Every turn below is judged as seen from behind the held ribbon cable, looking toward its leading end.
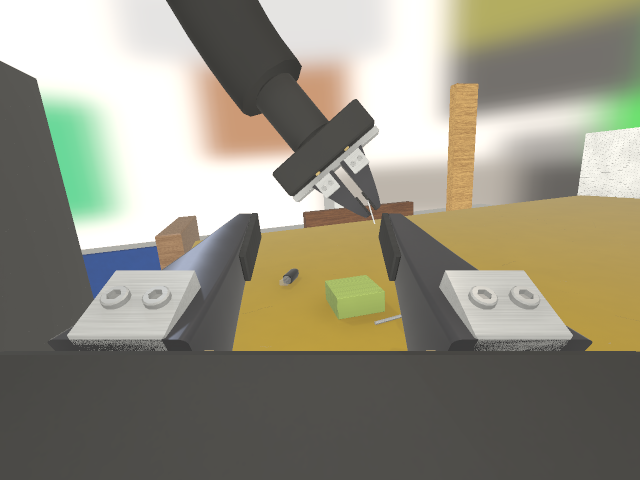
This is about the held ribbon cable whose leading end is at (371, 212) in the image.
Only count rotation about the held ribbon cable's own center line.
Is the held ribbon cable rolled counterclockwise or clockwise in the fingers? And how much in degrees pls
22 deg counterclockwise
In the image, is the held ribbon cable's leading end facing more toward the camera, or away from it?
Toward
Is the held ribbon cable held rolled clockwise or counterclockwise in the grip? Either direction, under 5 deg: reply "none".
Counterclockwise
